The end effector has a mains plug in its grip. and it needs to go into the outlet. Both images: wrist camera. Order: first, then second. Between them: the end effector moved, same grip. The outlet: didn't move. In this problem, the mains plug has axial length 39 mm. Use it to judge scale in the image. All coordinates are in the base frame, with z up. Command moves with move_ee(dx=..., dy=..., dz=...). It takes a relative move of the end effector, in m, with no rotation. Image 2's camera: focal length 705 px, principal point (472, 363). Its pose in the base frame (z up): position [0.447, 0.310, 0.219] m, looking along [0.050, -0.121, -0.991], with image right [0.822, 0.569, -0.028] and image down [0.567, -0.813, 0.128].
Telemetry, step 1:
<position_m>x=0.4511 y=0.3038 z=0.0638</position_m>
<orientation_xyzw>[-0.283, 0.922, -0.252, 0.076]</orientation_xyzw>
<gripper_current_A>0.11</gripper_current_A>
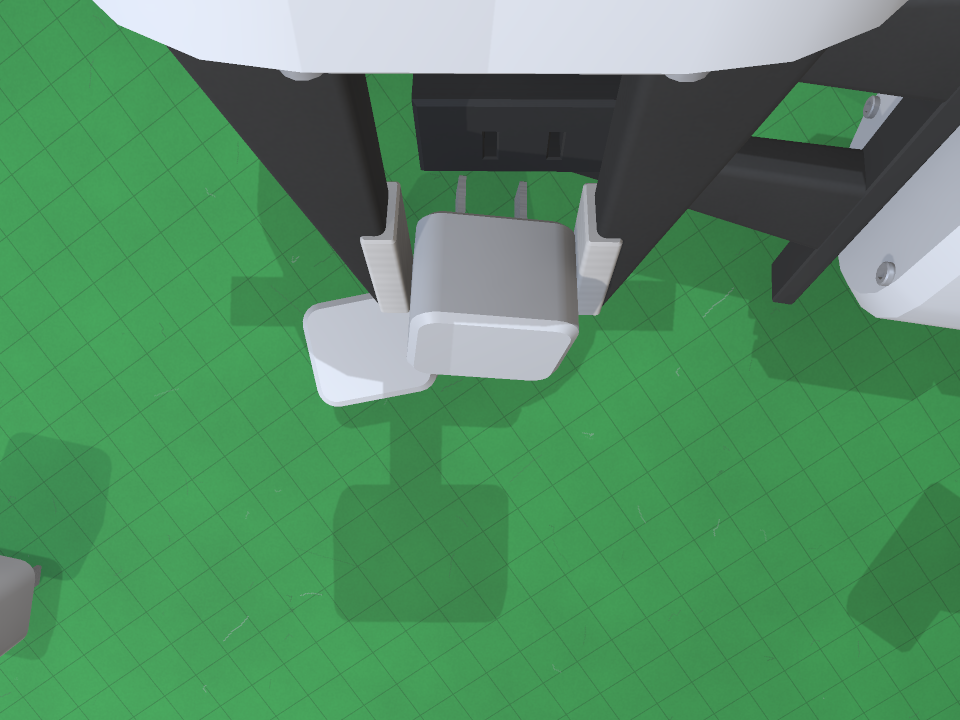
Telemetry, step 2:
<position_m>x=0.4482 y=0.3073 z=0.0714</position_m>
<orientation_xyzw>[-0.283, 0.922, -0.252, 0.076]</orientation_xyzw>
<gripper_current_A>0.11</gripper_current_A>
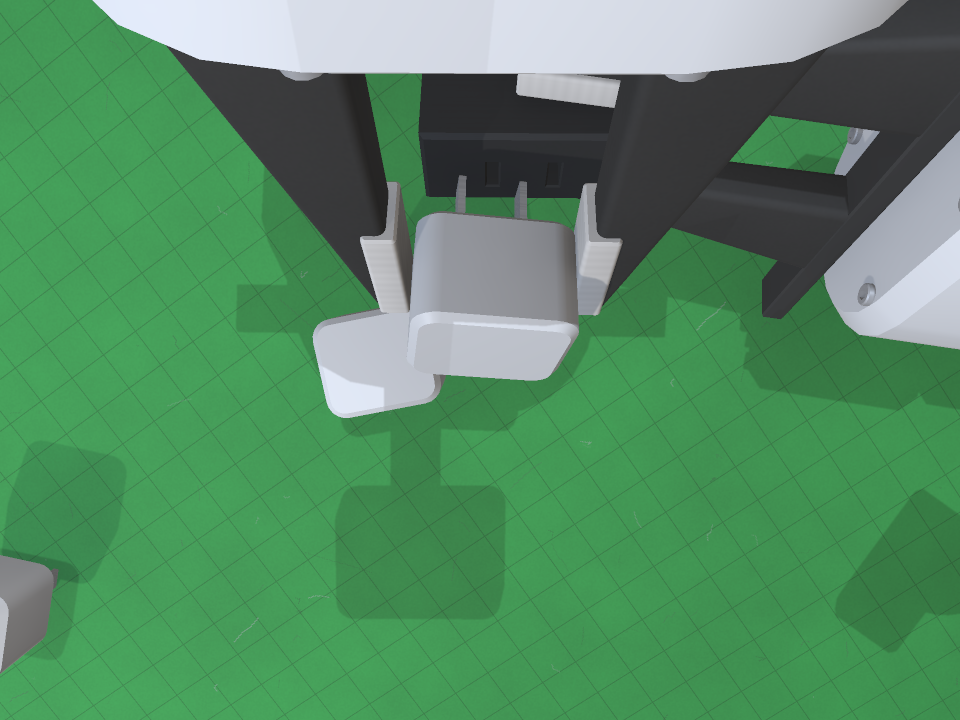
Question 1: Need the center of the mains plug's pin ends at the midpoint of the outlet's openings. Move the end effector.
move_ee(dx=0.0044, dy=0.0054, dz=0.0031)

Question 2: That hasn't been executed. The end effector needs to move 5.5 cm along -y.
move_ee(dx=0.0000, dy=-0.0550, dz=0.0000)

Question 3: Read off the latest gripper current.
0.11 A
